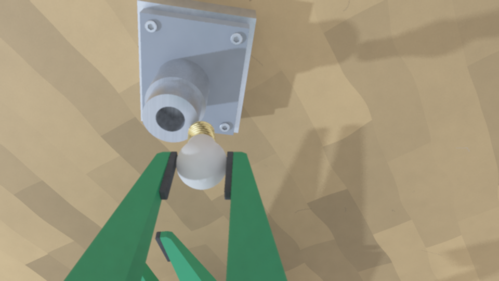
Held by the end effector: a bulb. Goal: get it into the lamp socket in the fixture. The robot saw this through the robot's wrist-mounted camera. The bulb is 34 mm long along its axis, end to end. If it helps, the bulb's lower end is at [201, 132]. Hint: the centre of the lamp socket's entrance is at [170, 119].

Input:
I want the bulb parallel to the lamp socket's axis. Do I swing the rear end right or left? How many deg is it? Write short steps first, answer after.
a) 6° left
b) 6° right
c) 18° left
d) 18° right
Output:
Leading end at [201, 132]
30 mm back along its center line: [202, 172]
If it were straight, that would be at [192, 175]
The difference has a component of 8.2 px right
At about 2.68 px/mm, that's 8.2 / 2.68 = 3.1 mm
Its rear end leans asin(3.1 / 30) = 6° that way, so its leading end points left
Answer: a

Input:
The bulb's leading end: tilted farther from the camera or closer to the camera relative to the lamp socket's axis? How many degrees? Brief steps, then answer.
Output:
Leading end at [201, 132]
30 mm back along its center line: [202, 172]
If it were straight, that would be at [192, 175]
The difference has a component of 5.5 px closer to the camera
At about 2.05 px/mm, that's 5.5 / 2.05 = 2.7 mm
Its rear end leans asin(2.7 / 30) = 5° that way, so its leading end points farther from the camera
Answer: farther, 5°

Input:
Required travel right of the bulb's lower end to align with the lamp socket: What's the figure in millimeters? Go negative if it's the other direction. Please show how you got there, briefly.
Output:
Leading end at [201, 132], lamp socket at [170, 119]
Gap along the axis ≈ 1.7 mm
Pushed straight in, it lands at [201, 130]
Its miss has a component of 33.1 px right
Scale that way ≈ 2.27 px/mm
Offset = 33.1 / 2.27 = 14.6 mm
Answer: -14.6

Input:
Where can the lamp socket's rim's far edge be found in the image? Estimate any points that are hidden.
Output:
[167, 130]

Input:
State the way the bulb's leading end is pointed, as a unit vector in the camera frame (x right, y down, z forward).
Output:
[-0.13, -0.52, 0.85]

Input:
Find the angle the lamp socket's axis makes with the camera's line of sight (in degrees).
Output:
33°

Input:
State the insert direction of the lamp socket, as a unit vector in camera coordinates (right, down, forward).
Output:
[0.00, -0.57, 0.82]

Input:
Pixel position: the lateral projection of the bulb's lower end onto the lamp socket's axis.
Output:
[169, 121]
